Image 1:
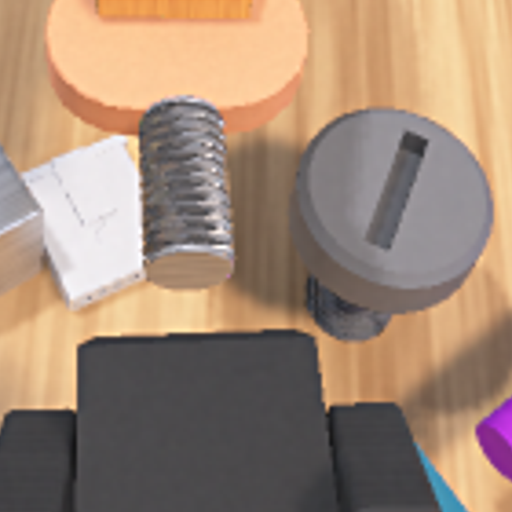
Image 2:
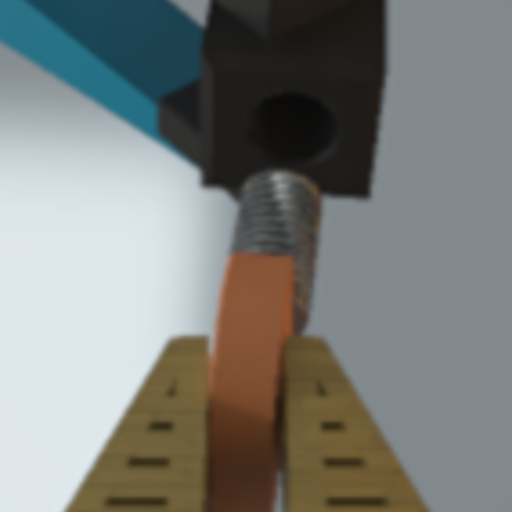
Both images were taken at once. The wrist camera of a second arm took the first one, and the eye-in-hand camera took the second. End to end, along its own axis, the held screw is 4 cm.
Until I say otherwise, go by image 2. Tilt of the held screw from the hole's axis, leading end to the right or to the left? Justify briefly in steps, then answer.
Leading end at (281, 200)
30 mm back along its center line: (251, 400)
If it were straight, that would be at (263, 401)
The difference has a component of 12.6 px to the left
At about 9.96 px/mm, that's 12.6 / 9.96 = 1.3 mm
Its back end leans asin(1.3 / 30) = 2° that way, so its leading end points to the right
=> right
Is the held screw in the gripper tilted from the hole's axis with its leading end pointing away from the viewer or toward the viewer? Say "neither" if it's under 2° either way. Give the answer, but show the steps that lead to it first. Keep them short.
If it were straight, the held screw would be seen about 42° from end-on
It's seen about 43° from end-on
Its back end leans 43 - 42 = 1° away from the viewer, so its leading end points toward the viewer
=> neither
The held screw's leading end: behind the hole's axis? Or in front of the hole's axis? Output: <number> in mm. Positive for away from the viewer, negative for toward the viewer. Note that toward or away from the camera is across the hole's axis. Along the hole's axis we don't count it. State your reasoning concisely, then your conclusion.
Image 2: leading end at (281, 200), hole at (292, 130)
Image 1: leading end at (189, 271), hole at (180, 380)
Let g be the gap along the axis, d the offset away from image 2's camera, and s the offset to the right in image 2
s ≈ -0.6 mm
In image 2 it looks 8.3 mm out along the axis: 0.63 g + 0.78 d = 8.3
In image 1 it looks 10.6 mm out along the axis: 0.91 g - 0.01 d - 0.41 s = 10.6
Solving: g = 11.4 mm, d = 1.4 mm
=> 1.4
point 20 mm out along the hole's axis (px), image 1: (171, 202)
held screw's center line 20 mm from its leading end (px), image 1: (180, 107)
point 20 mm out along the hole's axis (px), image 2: (283, 242)
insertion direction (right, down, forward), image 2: [0.08, -0.70, 0.71]
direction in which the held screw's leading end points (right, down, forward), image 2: [0.12, -0.70, 0.70]
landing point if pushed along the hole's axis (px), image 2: (287, 139)
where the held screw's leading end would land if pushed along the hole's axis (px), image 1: (195, 376)
